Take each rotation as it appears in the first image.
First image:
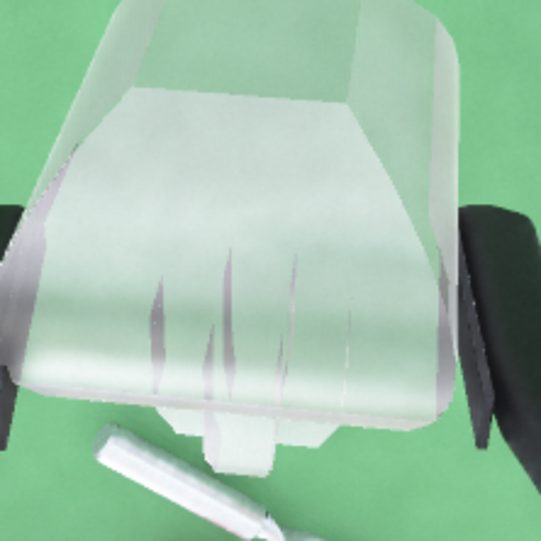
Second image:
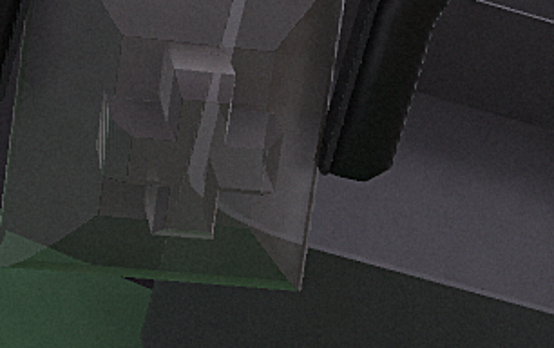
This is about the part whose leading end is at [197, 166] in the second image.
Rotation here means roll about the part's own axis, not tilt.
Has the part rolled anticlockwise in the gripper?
no
